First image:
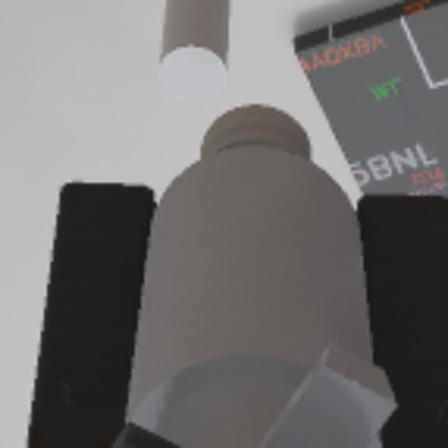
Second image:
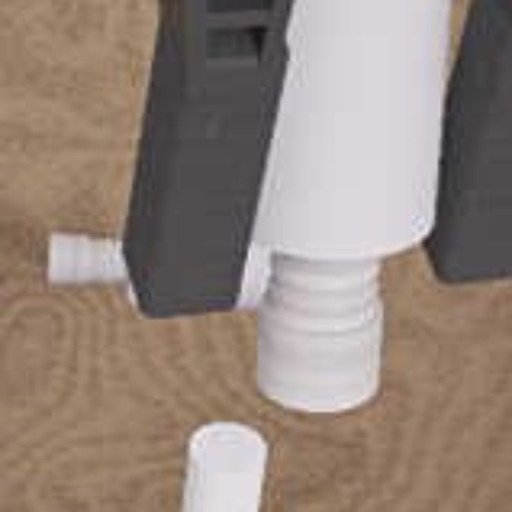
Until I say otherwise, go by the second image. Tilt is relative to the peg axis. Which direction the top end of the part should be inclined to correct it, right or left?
It should be inclined to the right.
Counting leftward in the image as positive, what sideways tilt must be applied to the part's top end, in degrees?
-4.2°
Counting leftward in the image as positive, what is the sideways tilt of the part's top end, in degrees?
4.2°
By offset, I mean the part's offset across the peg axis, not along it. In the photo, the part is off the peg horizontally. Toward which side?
The right side
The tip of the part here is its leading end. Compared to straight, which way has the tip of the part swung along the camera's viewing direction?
Toward the camera
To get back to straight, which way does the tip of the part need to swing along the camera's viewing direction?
Away from the camera
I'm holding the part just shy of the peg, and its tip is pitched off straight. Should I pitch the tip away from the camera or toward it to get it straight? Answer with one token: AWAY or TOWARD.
AWAY
